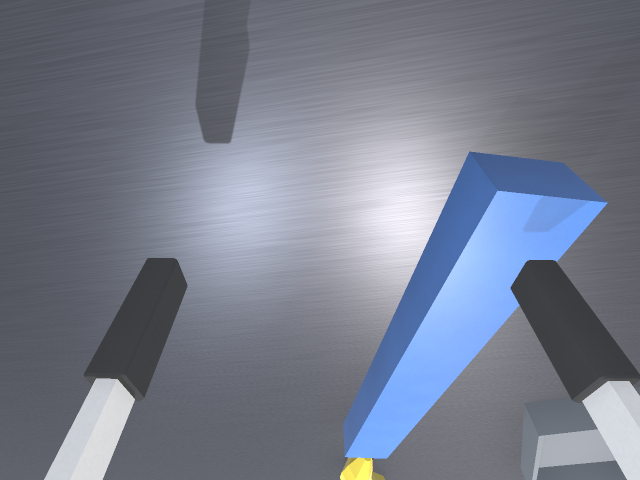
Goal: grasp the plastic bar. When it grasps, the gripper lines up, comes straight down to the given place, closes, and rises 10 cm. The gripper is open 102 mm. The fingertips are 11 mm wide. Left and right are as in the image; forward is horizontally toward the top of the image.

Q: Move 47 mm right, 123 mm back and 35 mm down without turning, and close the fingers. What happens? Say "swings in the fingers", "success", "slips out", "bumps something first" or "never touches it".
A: success

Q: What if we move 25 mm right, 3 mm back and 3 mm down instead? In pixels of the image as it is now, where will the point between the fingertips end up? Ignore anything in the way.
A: (426, 272)
